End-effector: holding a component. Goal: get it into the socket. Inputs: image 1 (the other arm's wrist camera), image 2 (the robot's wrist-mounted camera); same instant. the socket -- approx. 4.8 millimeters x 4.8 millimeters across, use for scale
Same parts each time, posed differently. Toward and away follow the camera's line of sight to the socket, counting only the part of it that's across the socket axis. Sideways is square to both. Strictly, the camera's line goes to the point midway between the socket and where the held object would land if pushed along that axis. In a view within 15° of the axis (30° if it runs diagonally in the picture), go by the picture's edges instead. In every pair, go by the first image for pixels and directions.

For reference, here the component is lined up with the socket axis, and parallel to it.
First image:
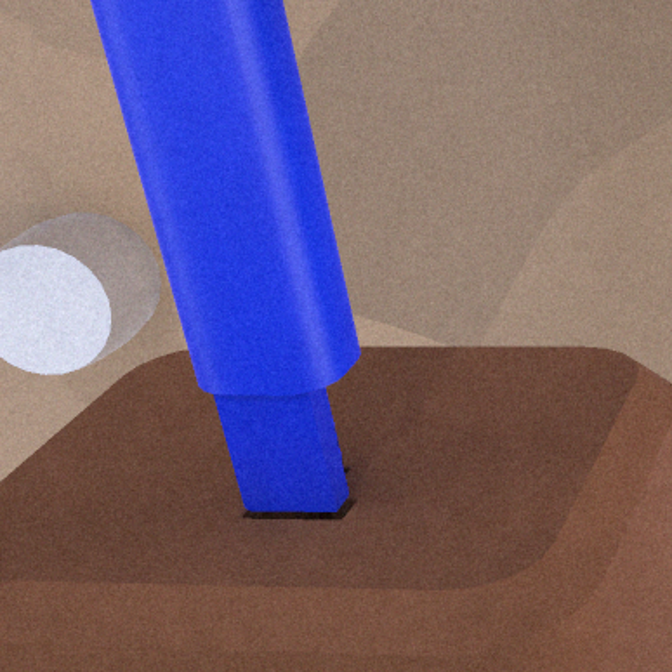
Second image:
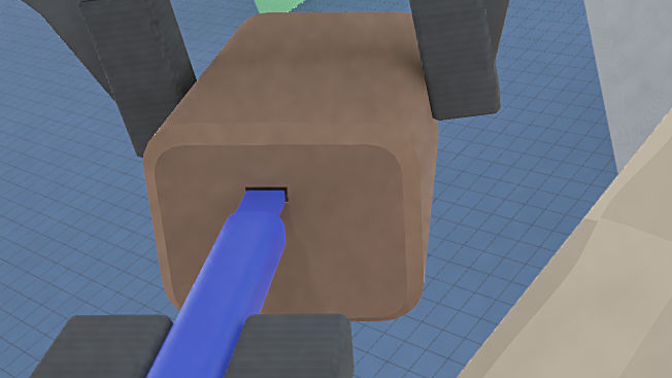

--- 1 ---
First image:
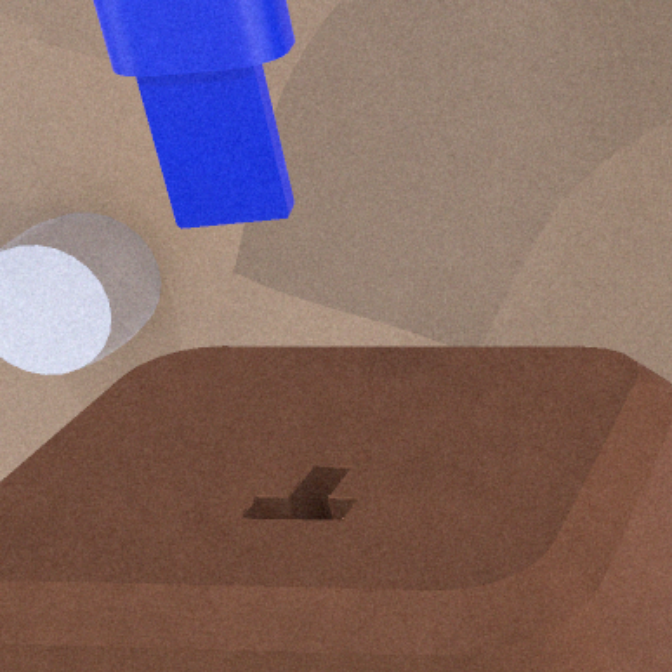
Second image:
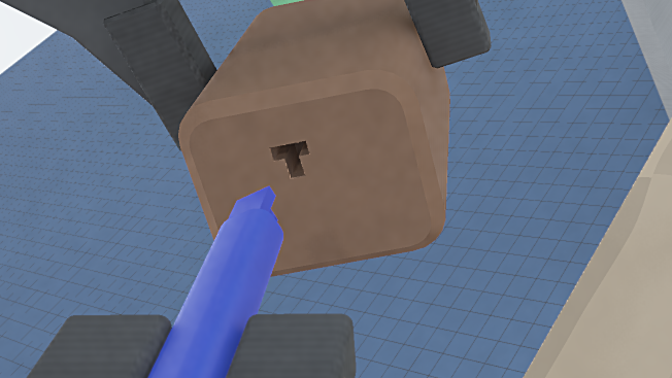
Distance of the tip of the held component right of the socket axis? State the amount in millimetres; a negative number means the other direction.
0
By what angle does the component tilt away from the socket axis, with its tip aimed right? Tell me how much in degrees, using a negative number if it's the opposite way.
0
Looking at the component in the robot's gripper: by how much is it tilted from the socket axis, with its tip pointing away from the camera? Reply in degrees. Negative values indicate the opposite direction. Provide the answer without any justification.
0
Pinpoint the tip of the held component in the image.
[244, 206]

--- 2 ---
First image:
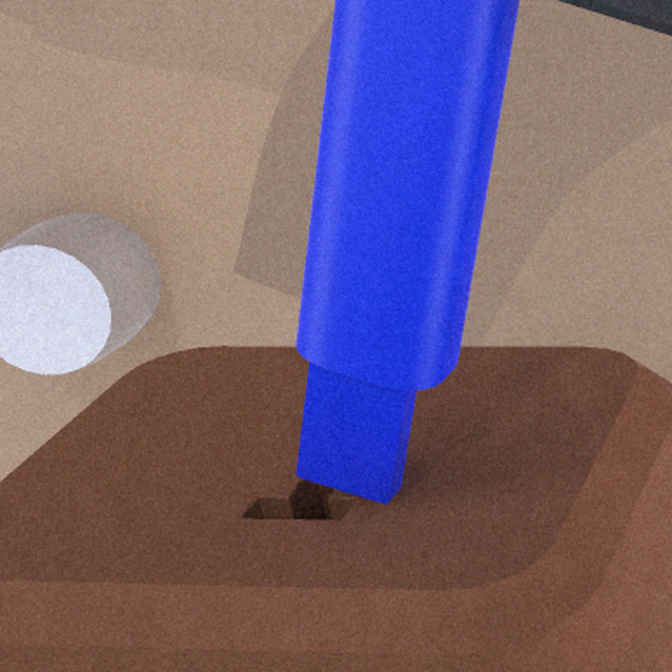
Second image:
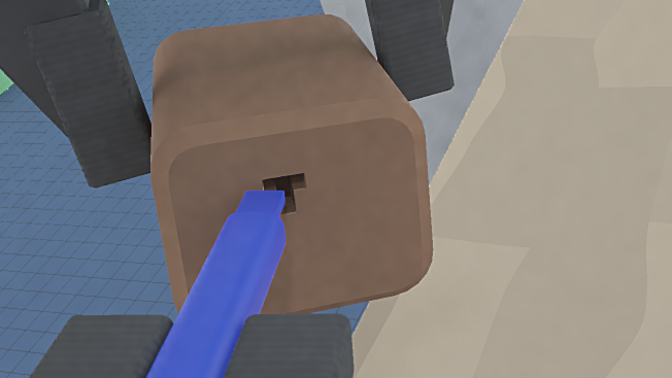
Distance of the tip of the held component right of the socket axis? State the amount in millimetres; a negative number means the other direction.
+2
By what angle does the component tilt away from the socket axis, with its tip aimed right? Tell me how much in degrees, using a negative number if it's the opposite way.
-17
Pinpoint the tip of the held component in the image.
[361, 470]

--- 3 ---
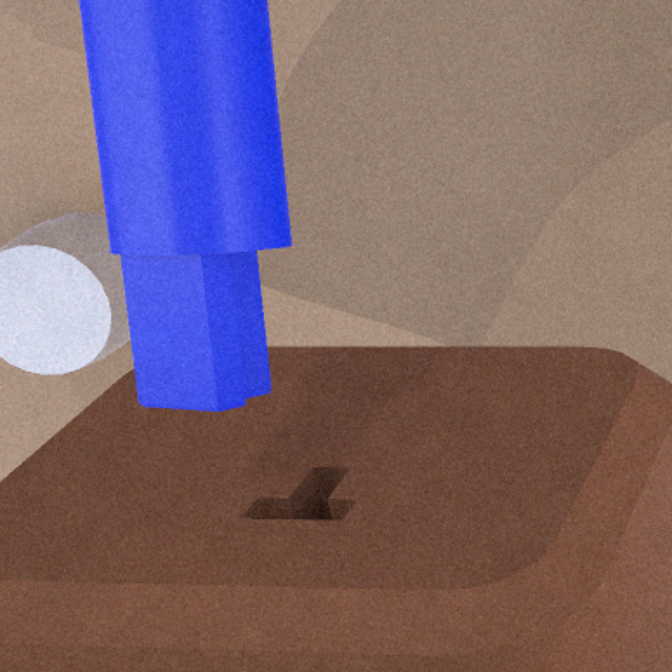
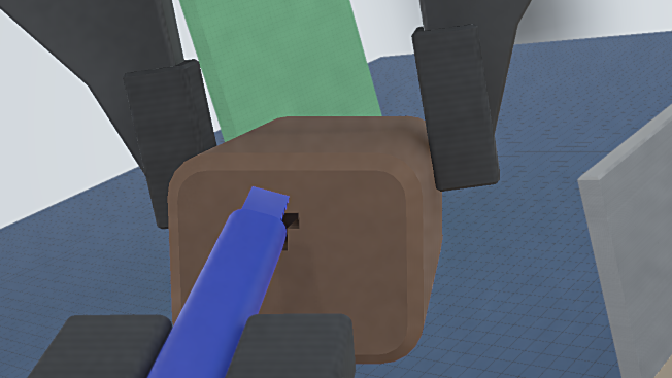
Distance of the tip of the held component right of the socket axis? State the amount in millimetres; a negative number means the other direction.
-3
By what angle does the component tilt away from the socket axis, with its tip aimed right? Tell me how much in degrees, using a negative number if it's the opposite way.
-8
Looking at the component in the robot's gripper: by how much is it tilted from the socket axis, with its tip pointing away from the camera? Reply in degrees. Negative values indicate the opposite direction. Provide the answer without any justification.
-15
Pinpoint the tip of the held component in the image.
[220, 400]

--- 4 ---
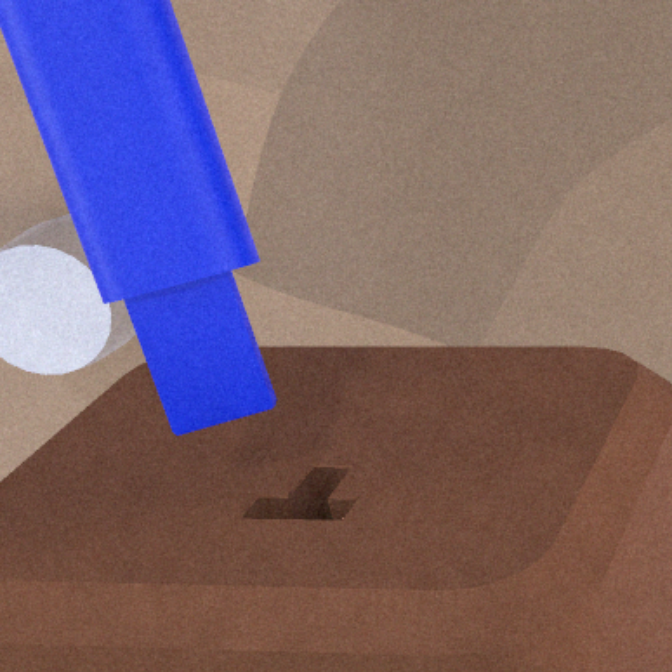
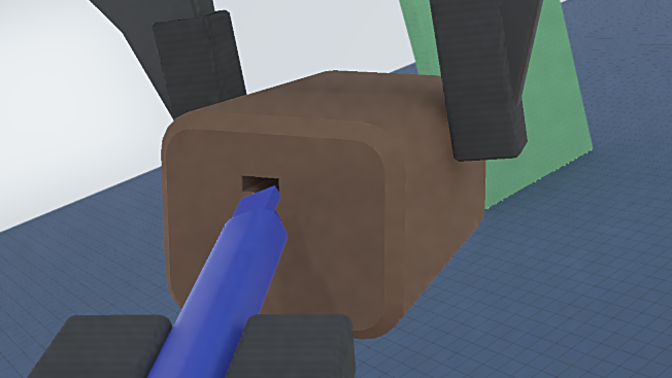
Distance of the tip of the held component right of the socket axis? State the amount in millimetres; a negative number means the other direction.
-3
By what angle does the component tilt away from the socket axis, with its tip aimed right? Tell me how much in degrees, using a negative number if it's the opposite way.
+5
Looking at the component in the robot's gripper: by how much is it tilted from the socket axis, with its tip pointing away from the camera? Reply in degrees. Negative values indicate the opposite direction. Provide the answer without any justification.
-18
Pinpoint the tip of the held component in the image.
[231, 415]
